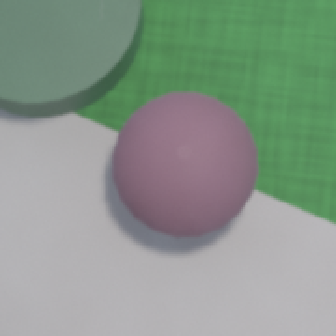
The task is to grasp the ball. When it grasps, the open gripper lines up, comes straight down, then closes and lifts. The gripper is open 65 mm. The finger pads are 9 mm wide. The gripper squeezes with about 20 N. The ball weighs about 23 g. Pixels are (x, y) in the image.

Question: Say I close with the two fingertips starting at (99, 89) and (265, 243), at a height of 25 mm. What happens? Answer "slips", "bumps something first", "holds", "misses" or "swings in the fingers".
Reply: holds
